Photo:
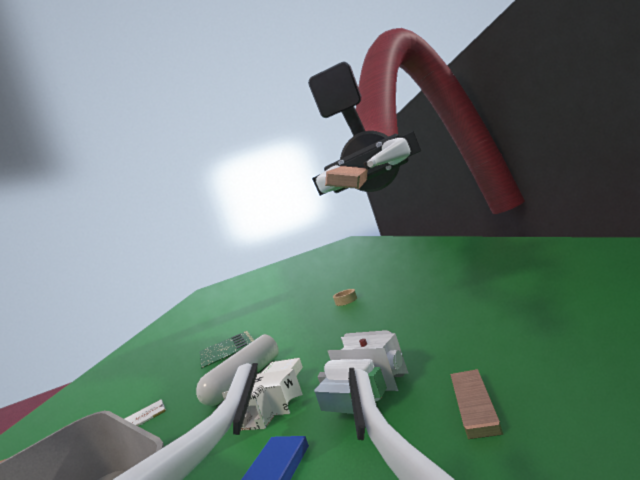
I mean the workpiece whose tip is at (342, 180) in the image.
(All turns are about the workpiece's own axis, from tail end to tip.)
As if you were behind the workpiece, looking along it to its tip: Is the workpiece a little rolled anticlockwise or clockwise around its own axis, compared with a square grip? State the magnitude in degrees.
29° anticlockwise

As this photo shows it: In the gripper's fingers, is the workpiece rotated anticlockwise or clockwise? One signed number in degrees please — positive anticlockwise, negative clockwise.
-29

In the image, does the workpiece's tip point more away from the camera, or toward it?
toward
